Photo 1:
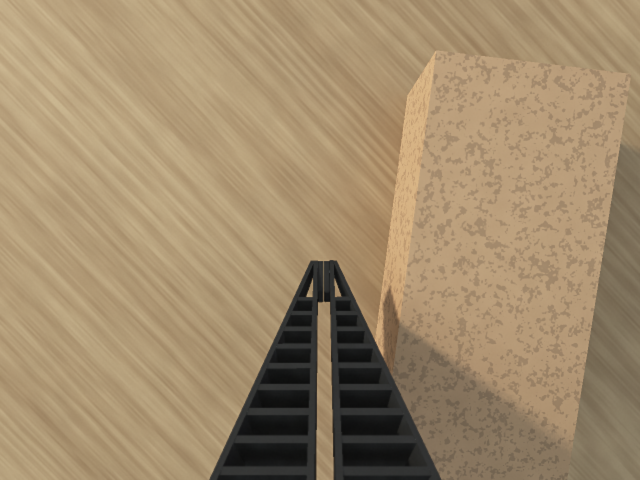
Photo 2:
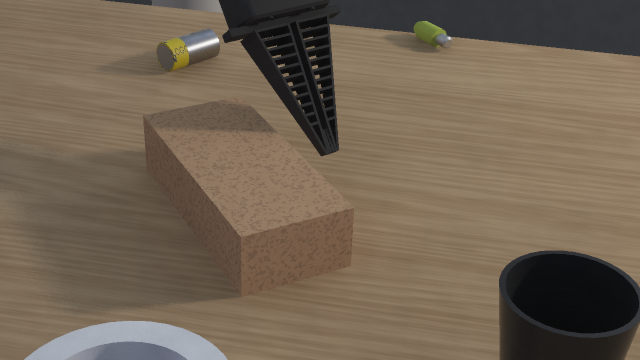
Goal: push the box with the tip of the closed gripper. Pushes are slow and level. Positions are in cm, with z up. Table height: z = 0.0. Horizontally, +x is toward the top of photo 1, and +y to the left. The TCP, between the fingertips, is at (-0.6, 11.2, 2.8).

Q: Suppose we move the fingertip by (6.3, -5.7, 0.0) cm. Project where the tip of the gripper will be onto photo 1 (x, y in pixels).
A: (456, 120)

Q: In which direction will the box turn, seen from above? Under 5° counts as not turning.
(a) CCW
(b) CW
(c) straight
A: b
